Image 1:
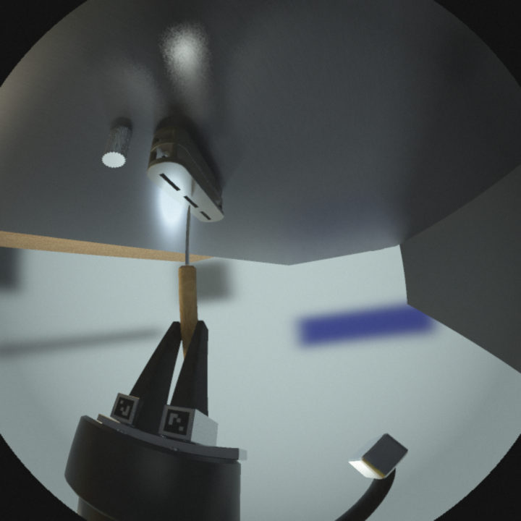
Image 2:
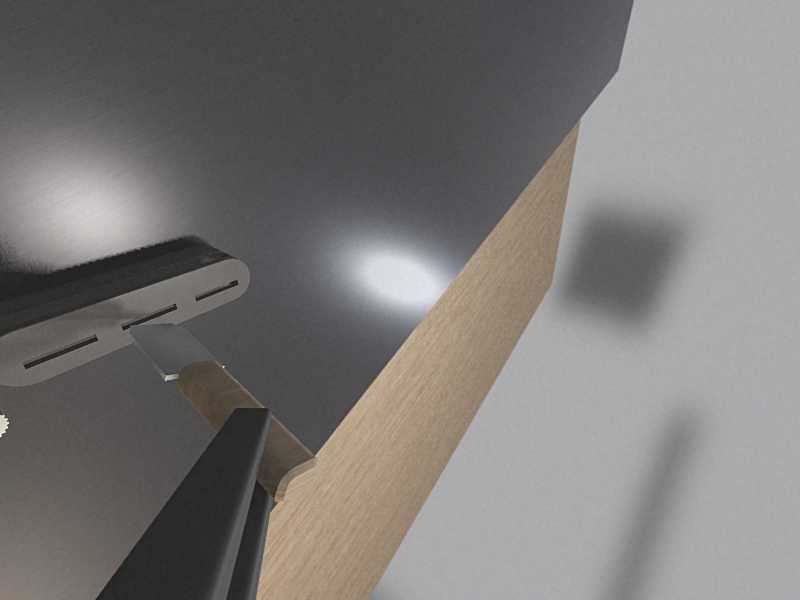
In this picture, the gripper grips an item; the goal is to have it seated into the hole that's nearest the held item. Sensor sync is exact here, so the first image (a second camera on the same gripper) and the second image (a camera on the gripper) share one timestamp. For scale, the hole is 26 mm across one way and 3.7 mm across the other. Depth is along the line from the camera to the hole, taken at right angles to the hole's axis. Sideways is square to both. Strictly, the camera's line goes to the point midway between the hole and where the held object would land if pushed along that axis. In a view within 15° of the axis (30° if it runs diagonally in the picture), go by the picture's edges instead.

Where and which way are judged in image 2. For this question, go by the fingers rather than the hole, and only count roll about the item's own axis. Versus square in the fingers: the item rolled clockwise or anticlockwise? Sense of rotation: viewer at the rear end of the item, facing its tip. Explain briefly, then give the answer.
Across its tip, its midline runs from (130, 326) to (171, 324)
Square in the fingers, that would run from (130, 333) to (170, 317)
So it's rolled about 24° clockwise
=> clockwise
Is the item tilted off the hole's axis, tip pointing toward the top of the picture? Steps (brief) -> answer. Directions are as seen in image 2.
Tip at (151, 325)
50 mm back along its center line: (200, 376)
If it were straight, that would be at (204, 367)
The difference has a component of 9.5 px toward the bottom of the picture
At about 2.63 px/mm, that's 9.5 / 2.63 = 3.6 mm
Its rear end leans asin(3.6 / 50) = 4° that way, so its tip points toward the top of the picture
=> yes
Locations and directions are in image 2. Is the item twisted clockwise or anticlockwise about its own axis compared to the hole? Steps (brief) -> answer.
Across its tip, its midline runs from (130, 326) to (171, 324)
Matched to the hole, that would run from (130, 333) to (170, 317)
So it's rolled about 24° clockwise
=> clockwise
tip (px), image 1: (189, 209)
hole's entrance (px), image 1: (191, 202)
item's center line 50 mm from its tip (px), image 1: (187, 271)
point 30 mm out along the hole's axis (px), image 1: (192, 236)
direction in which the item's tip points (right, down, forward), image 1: [-0.06, -0.98, 0.16]
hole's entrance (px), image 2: (150, 316)
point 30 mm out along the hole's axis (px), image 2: (179, 338)
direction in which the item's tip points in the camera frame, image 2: [-0.76, -0.41, 0.50]
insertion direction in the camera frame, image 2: [-0.80, -0.33, 0.51]
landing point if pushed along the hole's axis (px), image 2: (144, 319)
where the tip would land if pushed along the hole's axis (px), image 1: (189, 200)
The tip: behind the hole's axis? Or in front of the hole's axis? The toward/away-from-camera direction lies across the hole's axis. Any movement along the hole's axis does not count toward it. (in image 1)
in front
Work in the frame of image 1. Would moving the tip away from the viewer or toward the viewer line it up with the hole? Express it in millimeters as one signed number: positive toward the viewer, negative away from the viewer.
-2.7
